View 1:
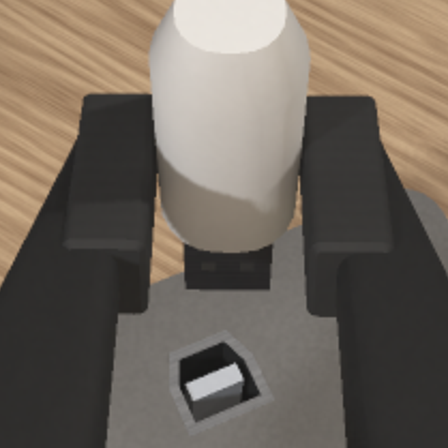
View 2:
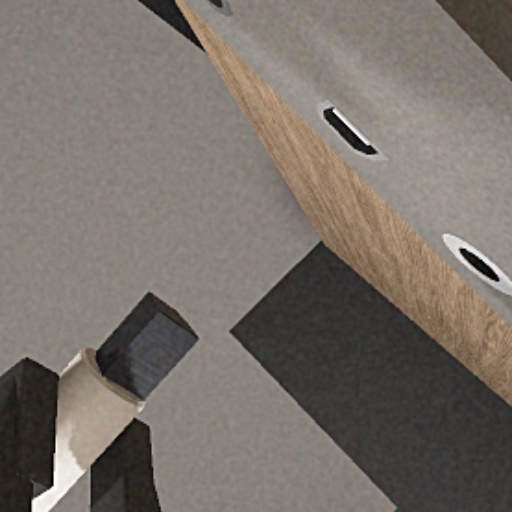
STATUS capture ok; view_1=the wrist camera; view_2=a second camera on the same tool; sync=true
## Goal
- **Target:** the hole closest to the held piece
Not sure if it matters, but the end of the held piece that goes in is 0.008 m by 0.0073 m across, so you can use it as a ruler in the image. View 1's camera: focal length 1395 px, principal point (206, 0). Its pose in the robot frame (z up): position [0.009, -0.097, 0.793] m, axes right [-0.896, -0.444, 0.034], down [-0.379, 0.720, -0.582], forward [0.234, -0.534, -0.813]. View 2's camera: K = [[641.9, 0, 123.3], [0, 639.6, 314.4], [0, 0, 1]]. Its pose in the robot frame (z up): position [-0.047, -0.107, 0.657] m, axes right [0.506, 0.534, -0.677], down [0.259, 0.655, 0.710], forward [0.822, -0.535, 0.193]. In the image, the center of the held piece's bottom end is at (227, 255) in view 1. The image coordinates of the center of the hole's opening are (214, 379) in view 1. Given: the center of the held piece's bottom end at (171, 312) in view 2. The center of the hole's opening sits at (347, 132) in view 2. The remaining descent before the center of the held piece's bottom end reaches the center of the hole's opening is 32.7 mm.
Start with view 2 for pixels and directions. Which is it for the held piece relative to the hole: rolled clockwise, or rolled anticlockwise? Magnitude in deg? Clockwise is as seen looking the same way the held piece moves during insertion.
clockwise, 25°
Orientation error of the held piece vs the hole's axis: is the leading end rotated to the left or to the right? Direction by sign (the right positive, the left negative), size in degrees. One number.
-3
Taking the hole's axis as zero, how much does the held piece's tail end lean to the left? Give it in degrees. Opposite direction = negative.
-3
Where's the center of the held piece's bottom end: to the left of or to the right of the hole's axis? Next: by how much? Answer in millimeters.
0.0 mm
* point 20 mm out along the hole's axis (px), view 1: (222, 309)
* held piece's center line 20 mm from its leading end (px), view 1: (228, 157)
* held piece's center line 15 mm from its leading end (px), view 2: (102, 389)
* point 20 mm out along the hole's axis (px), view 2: (236, 245)
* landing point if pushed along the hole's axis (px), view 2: (347, 132)
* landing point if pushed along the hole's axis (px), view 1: (214, 378)
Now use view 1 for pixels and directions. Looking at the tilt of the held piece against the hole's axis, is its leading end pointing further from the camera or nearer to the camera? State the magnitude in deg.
further, 1°
